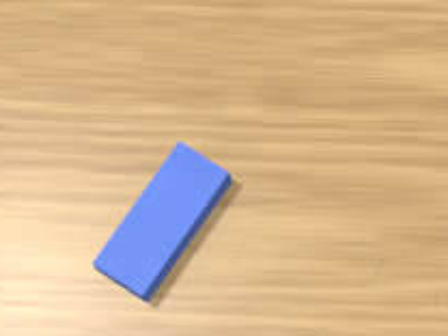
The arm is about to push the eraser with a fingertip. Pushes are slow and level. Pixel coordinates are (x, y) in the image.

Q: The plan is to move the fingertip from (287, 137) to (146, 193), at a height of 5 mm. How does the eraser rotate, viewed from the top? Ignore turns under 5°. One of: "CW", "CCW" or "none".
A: CCW
